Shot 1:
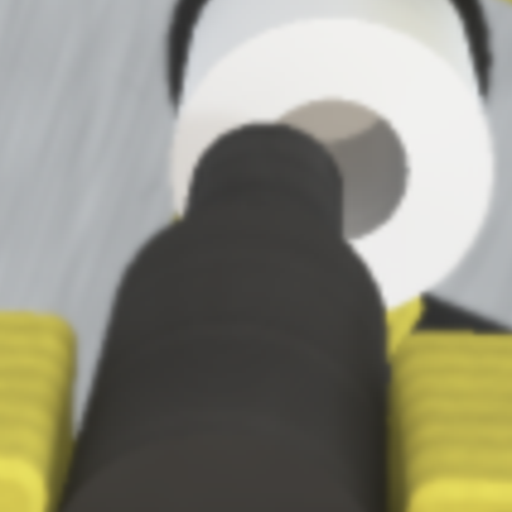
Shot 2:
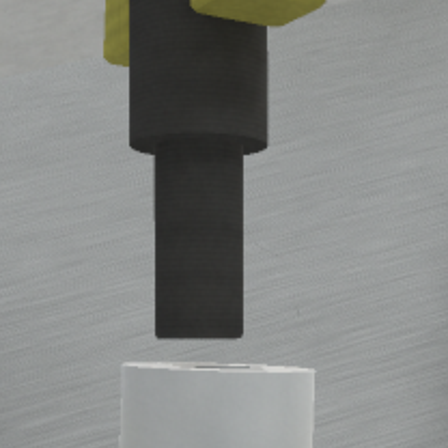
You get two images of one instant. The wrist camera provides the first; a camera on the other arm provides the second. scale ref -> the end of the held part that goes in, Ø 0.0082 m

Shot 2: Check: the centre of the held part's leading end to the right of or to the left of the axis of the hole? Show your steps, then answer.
Leading end at (199,338), hole at (218,366)
Gap along the axis ≈ 2.4 mm
Pushed straight in, it lands at (198,365)
Its miss has a component of 20.4 px to the left
Scale that way ≈ 10.94 px/mm
Offset = 20.4 / 10.94 = 1.9 mm
Answer: left

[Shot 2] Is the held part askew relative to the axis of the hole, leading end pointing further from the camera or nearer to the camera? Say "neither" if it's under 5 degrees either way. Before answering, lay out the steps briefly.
If it were straight, the held part would be seen about 89° from end-on
It's seen about 90° from end-on
Its rear end leans 90 - 89 = 1° further from the camera, so its leading end points nearer to the camera
Answer: neither

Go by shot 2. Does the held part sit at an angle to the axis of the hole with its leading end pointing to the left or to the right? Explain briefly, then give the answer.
Leading end at (199,338)
20 mm back along its center line: (198,121)
If it were straight, that would be at (206,121)
The difference has a component of 7.5 px to the left
At about 10.86 px/mm, that's 7.5 / 10.86 = 0.7 mm
Its rear end leans asin(0.7 / 20) = 2° that way, so its leading end points to the right
Answer: right

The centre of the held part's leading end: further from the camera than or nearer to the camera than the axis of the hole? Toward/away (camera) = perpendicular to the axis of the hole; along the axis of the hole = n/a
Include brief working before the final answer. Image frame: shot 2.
Shot 2: leading end at (199,338), hole at (218,366)
Shot 1: leading end at (267,191), hole at (331,171)
Let g be the gap along the axis, d the offset away from shot 2's camera, and s the offset to the right in shot 2
s ≈ -1.9 mm
In shot 2 it looks 2.6 mm out along the axis: 1.0 g + 0.04 d = 2.6
In shot 1 it looks -3.5 mm across the axis (right is positive): -0.86 d + 0.51 s = -3.5
Solving: g = 2.5 mm, d = 2.9 mm
Answer: further
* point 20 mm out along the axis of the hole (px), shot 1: (336,316)
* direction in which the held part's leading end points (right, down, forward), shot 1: [0.05, -0.32, 0.95]
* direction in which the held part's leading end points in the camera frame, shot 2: [0.00, 1.00, 0.02]
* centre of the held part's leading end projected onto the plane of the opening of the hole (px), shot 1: (267,175)
